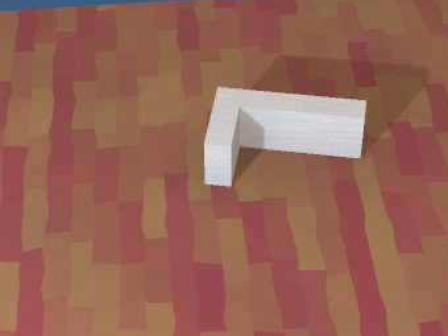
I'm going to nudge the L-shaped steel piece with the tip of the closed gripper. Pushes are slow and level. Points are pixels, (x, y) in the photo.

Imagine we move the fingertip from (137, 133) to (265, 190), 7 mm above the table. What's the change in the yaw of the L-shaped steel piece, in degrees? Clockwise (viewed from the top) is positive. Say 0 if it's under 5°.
-37

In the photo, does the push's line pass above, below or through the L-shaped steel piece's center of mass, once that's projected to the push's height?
Below it

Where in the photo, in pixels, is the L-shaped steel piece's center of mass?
(270, 128)

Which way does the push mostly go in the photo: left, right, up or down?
right
